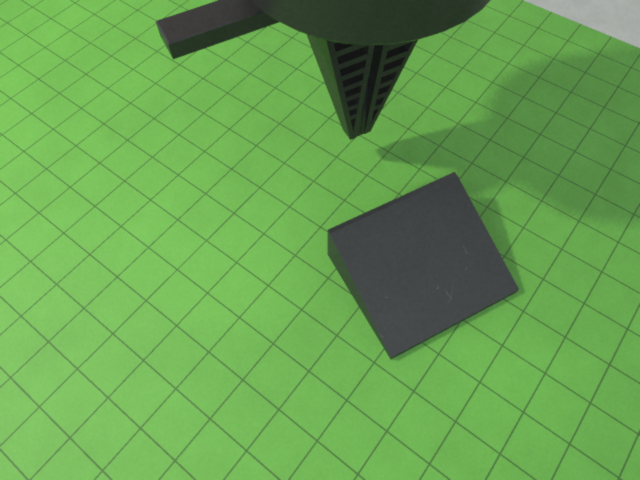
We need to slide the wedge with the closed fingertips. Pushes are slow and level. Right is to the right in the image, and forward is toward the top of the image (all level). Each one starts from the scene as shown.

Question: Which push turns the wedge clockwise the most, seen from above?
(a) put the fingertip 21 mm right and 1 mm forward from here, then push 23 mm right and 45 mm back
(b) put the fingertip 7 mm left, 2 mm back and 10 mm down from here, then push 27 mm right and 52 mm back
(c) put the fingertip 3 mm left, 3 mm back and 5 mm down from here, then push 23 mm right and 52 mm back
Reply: (a)

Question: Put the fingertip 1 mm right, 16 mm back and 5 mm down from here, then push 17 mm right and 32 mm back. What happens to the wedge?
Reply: It slides along with almost no turn.

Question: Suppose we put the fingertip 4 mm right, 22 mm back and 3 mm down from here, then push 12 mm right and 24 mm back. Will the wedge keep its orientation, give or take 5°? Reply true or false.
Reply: true

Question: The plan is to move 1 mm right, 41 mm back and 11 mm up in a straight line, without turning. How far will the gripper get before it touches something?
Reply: All the way

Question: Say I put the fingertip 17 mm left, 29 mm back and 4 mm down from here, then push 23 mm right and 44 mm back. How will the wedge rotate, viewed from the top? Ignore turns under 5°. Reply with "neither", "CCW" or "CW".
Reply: CCW

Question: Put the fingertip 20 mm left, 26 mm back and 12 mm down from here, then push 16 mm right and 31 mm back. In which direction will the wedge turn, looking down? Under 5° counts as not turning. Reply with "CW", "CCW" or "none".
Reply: CCW

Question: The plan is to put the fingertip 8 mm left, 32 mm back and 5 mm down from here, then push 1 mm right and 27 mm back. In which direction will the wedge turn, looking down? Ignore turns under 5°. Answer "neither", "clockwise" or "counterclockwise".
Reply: counterclockwise

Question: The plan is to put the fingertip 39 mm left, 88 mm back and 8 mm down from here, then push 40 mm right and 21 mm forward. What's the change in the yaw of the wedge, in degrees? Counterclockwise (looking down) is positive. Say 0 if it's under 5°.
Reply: 0

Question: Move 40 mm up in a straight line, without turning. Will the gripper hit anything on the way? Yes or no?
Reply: No

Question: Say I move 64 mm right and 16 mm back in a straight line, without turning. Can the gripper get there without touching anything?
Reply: Yes
